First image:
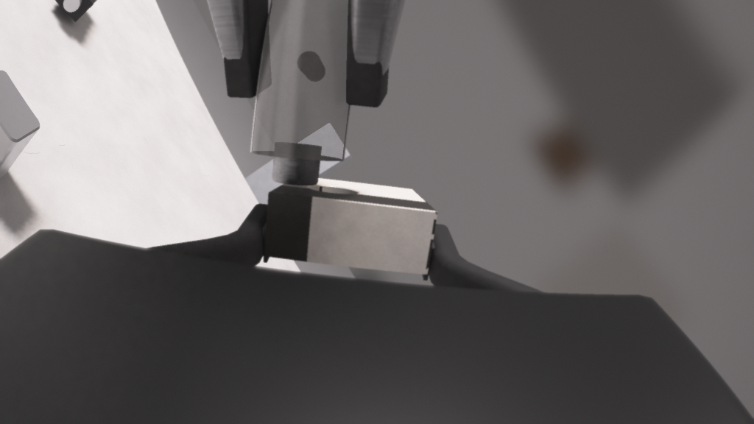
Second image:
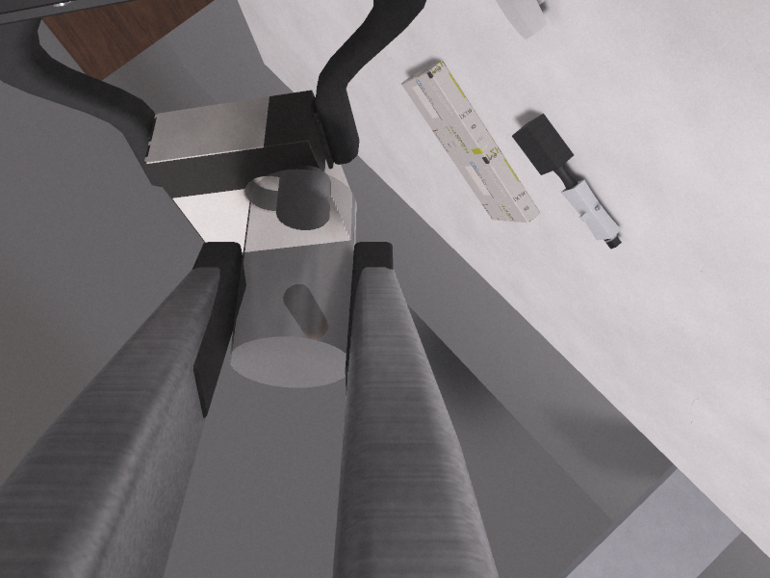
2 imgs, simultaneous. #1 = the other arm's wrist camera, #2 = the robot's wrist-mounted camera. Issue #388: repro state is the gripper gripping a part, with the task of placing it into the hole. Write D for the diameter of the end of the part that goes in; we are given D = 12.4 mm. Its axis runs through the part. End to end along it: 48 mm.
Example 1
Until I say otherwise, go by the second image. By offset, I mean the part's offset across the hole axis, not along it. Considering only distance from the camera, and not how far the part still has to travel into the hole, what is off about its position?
It is too close to the camera
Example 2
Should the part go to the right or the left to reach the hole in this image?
The left
